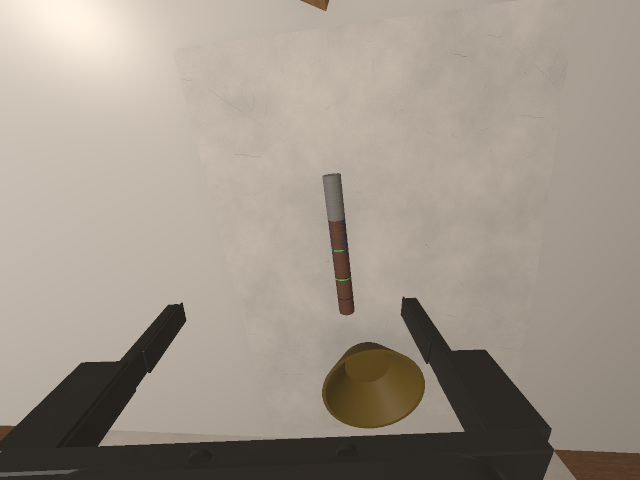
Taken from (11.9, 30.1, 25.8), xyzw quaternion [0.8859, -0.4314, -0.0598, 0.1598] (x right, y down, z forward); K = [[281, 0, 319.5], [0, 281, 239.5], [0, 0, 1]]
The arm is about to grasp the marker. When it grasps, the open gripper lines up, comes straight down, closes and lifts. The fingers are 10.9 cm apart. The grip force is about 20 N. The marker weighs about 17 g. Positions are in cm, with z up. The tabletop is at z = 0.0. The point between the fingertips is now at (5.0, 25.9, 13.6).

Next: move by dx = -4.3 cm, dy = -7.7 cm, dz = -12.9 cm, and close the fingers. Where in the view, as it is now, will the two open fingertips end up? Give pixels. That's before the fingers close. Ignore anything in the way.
(283, 307) and (388, 304)

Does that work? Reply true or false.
true

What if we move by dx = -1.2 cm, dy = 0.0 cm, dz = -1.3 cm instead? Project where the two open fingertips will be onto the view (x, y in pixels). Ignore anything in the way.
(184, 312) and (379, 307)

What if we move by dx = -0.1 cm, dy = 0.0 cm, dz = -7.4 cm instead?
(225, 256) and (370, 252)
